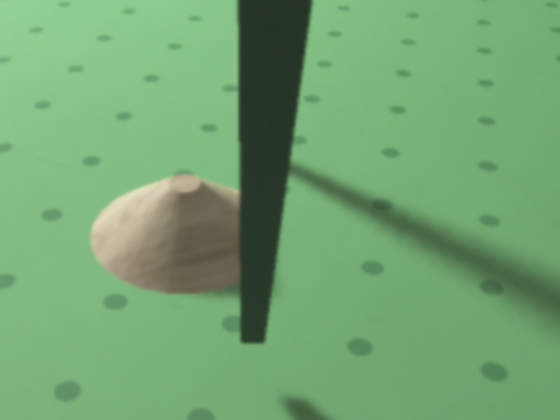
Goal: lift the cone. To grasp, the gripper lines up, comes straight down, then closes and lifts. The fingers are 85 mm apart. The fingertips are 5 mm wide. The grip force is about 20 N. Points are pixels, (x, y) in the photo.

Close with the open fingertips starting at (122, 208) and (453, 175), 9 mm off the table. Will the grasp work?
No.
